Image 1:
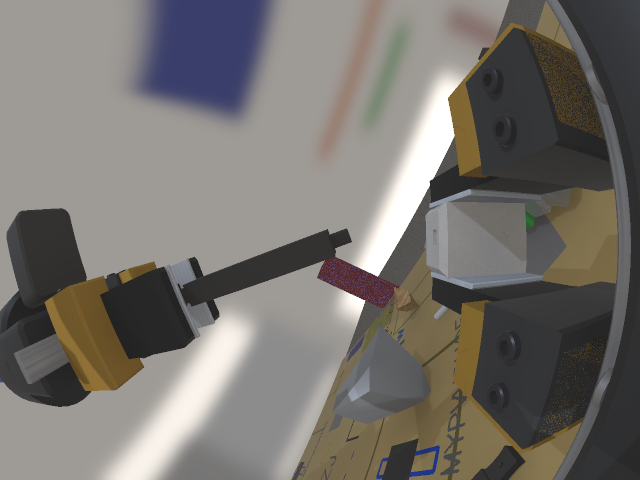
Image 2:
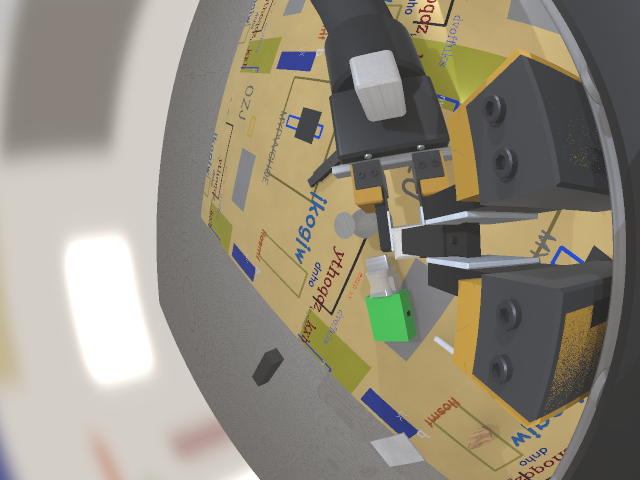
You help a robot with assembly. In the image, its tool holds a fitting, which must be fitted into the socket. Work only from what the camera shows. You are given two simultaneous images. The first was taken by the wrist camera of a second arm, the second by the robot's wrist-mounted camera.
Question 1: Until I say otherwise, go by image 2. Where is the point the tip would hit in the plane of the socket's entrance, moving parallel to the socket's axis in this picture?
(405, 237)
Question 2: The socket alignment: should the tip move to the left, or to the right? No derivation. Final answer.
right
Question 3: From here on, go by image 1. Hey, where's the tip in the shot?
(349, 234)
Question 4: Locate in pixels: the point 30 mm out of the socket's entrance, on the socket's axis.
(325, 239)
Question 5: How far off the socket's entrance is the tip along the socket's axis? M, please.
0.0234 m
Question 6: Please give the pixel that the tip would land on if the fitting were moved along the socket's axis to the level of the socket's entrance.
(434, 233)
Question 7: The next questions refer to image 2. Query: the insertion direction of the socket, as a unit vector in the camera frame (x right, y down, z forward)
[0.32, -0.10, 0.94]
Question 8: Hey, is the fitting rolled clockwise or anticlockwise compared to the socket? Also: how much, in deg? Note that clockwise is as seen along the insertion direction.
Unclear from this view: somewhere between 34.0° clockwise and 2.0° anticlockwise. A closer look or another angle would help.
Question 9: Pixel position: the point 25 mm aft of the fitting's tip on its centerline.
(424, 240)
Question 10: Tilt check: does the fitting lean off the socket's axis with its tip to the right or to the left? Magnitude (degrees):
18.4° left
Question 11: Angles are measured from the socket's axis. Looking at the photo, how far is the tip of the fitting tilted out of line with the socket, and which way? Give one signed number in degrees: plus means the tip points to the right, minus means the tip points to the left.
-18.4°
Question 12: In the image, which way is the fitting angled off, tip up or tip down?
Tip down
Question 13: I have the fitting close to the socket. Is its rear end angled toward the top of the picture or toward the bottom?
Top
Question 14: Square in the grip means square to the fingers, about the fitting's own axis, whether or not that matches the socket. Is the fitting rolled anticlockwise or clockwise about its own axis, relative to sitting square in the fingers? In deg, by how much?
Hard to tell from this view: probably between 5.0° clockwise and 30.0° anticlockwise. I'd look again from closer, or from another side.
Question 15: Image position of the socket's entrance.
(407, 237)
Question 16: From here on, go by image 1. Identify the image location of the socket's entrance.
(434, 237)
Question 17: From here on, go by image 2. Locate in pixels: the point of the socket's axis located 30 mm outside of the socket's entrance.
(407, 243)
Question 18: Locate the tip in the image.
(405, 241)
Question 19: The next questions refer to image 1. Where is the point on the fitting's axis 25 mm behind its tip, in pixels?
(265, 266)
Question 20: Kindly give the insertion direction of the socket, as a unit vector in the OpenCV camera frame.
[0.99, -0.02, -0.17]
